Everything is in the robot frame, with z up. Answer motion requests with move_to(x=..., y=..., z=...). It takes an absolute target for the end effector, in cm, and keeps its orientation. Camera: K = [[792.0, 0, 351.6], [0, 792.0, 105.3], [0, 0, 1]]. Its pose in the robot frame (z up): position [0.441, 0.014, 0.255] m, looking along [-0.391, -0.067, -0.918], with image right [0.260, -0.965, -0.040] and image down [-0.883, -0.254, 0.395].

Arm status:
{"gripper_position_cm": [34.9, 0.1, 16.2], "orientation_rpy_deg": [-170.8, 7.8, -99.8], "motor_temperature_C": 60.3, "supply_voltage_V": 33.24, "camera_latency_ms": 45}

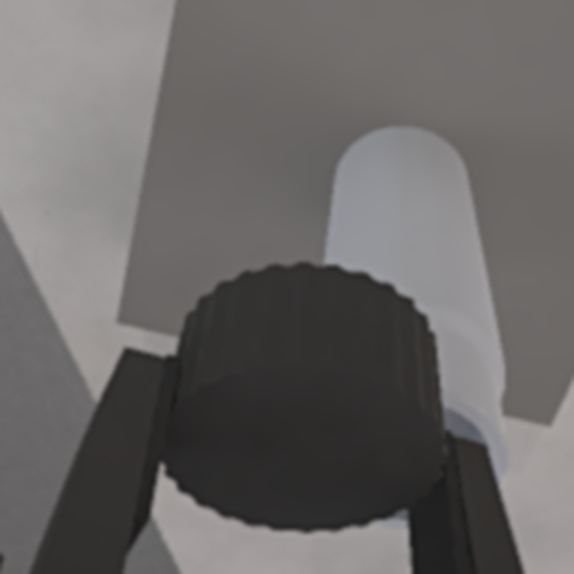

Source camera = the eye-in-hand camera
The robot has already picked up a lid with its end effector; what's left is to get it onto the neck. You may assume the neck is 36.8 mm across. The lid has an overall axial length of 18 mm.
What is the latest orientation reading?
[-170.8, 7.8, -99.8]

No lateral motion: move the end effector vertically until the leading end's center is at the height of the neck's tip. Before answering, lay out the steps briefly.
Now at [34.9, 0.1, 16.2]
Move by [0.0, 0.0, -0.7]
x: 34.9 + 0.0 = 34.9
y: 0.1 + 0.0 = 0.1
z: 16.2 - 0.7 = 15.5
So: move_to(x=34.9, y=0.1, z=15.5)
